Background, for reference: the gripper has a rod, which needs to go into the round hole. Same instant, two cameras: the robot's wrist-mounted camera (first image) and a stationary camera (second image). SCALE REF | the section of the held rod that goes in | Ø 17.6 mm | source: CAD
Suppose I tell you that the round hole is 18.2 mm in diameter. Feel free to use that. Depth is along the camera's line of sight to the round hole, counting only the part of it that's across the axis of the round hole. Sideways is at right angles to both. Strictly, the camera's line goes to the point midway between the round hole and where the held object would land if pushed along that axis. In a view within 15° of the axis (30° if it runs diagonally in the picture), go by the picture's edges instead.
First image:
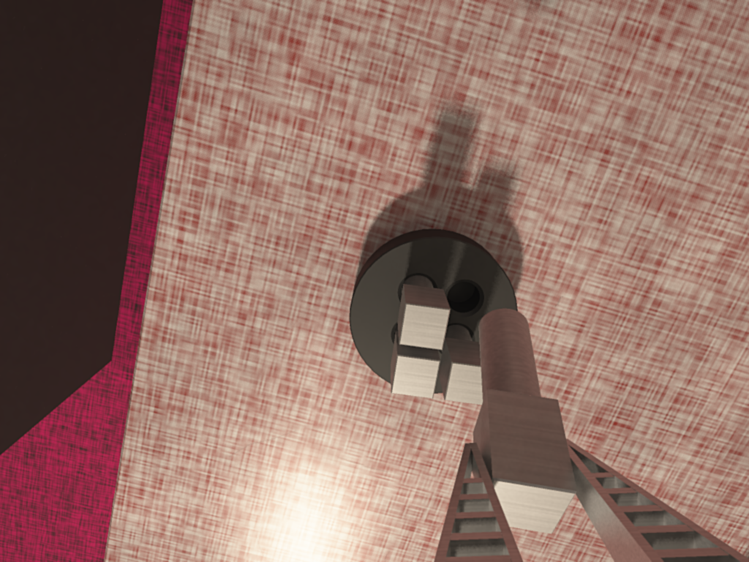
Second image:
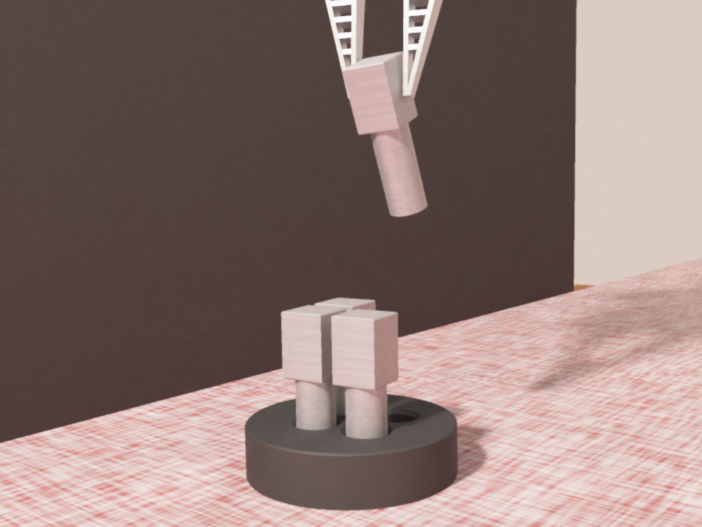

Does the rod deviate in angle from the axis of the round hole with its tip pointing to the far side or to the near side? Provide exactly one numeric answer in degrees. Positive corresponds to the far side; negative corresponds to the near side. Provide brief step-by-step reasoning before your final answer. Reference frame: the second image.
If it were straight, the rod would be seen about 88° from end-on
It's seen about 72° from end-on
Its tail end leans 88 - 72 = 16° to the near side, so its tip points to the far side
Final answer: 16
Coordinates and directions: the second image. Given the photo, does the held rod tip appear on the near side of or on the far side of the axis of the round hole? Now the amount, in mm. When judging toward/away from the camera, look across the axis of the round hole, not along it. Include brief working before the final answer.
The second image: tip at (408, 209), round hole at (395, 415)
The first image: tip at (503, 327), round hole at (463, 298)
Let g be the gap along the axis, d the offset away from the second image's camera, and s the offset to the right in the second image
s ≈ 7.0 mm
In the second image it looks 93.4 mm out along the axis: 0.96 g + 0.28 d = 93.4
In the first image it looks 15.2 mm out along the axis: 0.36 g - 0.93 d + 0.08 s = 15.2
Solving: g = 91.5 mm, d = 19.7 mm
Final answer: far side, 19.7 mm
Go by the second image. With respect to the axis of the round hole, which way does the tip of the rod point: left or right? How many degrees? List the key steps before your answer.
Tip at (408, 209)
50 mm back along its center line: (383, 103)
If it were straight, that would be at (407, 98)
The difference has a component of 24.1 px left
At about 2.24 px/mm, that's 24.1 / 2.24 = 10.8 mm
Its tail end leans asin(10.8 / 50) = 12° that way, so its tip points right
Final answer: right, 12 degrees
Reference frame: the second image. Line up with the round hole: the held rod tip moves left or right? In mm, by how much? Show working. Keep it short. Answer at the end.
Tip at (408, 209), round hole at (395, 415)
Gap along the axis ≈ 91.7 mm
Pushed straight in, it lands at (410, 403)
Its miss has a component of 15.2 px right
Scale that way ≈ 2.17 px/mm
Offset = 15.2 / 2.17 = 7.0 mm
Final answer: left, 7.0 mm
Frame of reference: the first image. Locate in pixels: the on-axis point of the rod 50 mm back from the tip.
(516, 443)
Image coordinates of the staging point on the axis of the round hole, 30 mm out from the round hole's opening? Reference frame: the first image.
(472, 318)
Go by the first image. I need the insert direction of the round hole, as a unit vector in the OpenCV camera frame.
[0.02, -0.30, 0.95]
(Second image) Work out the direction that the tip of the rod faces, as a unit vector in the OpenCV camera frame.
[0.25, 0.90, 0.35]
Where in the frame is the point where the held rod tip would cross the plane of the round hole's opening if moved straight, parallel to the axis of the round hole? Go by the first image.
(465, 262)
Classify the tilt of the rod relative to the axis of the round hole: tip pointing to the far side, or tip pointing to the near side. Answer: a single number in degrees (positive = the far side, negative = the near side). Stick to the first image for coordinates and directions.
-14
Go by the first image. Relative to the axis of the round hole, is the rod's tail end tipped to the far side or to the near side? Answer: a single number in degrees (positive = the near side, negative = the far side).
-14
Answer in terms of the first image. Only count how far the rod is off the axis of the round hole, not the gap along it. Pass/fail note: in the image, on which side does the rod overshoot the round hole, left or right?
Right
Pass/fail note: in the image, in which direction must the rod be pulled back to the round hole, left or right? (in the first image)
Left
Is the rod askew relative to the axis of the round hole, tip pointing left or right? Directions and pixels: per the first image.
right
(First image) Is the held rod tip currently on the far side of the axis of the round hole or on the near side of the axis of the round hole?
near side
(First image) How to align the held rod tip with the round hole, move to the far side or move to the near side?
far side
